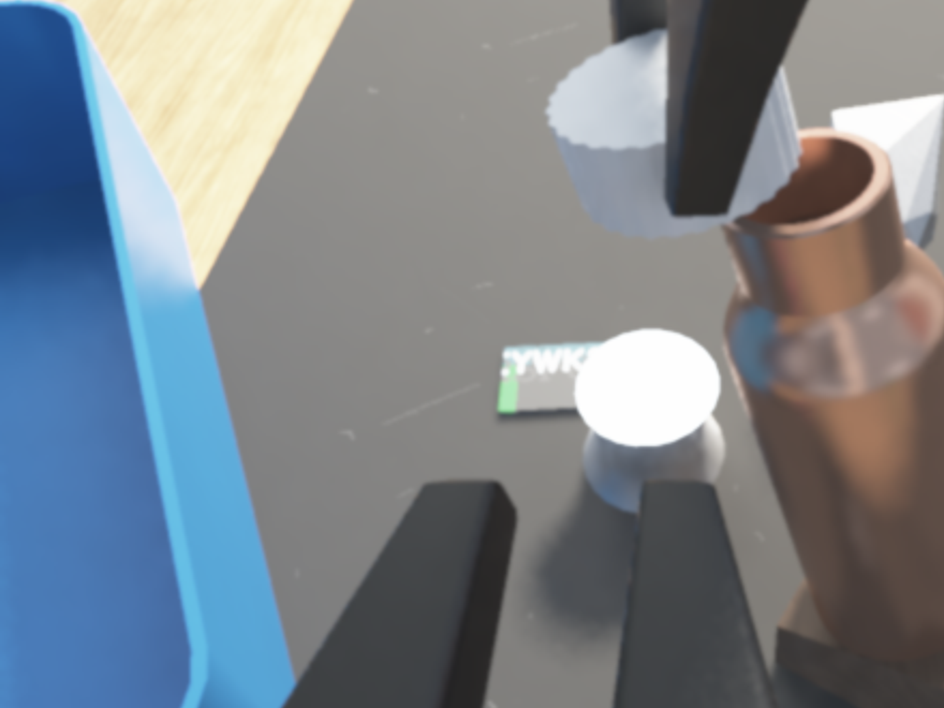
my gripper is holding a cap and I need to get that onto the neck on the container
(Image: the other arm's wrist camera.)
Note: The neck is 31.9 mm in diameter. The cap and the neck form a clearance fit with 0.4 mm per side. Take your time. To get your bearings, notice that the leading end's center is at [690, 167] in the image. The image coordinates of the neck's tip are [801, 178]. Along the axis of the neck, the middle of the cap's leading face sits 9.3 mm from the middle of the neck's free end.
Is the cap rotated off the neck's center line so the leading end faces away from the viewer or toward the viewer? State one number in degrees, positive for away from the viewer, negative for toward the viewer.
-0.6
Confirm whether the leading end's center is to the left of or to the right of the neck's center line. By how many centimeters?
left, 1.8 cm
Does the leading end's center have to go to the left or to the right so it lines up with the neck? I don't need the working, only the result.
right
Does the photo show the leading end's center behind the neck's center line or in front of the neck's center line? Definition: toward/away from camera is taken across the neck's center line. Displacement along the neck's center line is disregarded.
in front
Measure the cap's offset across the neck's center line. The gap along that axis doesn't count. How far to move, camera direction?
2 mm away from the camera.
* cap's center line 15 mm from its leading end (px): [665, 90]
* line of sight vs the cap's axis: 58.4°
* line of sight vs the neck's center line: 55.6°
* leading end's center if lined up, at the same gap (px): [790, 134]
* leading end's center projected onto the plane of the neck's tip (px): [705, 211]
